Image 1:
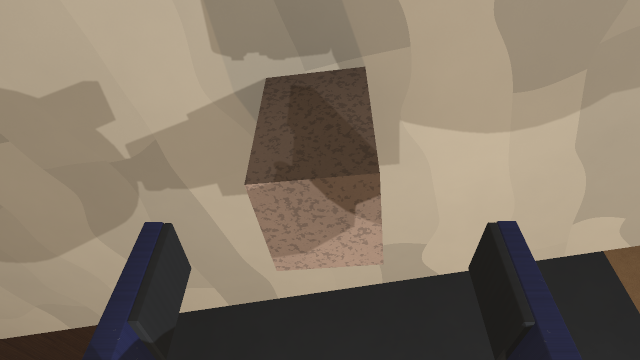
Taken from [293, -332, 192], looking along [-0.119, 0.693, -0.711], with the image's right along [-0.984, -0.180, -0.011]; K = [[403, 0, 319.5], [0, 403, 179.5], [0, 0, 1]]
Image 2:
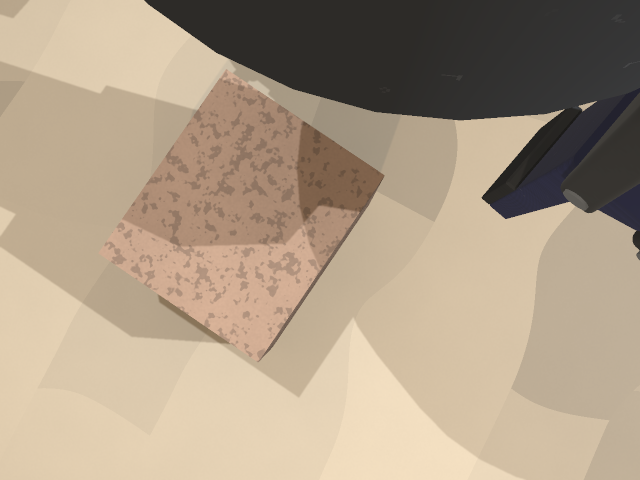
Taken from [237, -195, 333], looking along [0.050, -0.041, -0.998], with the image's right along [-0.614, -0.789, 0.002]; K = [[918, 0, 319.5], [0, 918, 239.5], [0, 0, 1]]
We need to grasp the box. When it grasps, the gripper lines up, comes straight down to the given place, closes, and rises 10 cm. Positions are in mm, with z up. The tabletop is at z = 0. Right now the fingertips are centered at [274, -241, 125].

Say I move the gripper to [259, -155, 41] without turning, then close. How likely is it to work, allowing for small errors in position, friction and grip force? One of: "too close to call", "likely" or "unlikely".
too close to call
